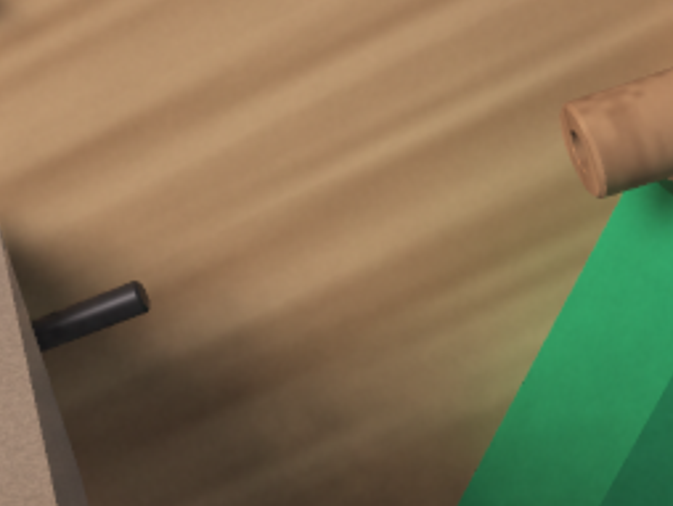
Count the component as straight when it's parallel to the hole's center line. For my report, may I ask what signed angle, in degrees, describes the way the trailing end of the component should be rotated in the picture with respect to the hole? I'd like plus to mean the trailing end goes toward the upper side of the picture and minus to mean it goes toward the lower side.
+3°
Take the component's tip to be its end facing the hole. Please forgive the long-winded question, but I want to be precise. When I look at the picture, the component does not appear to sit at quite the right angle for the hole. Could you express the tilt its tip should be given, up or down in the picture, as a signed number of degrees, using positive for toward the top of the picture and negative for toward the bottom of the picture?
-3°
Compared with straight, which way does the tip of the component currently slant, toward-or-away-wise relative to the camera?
Toward the camera
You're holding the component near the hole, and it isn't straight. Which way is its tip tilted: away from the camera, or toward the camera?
toward
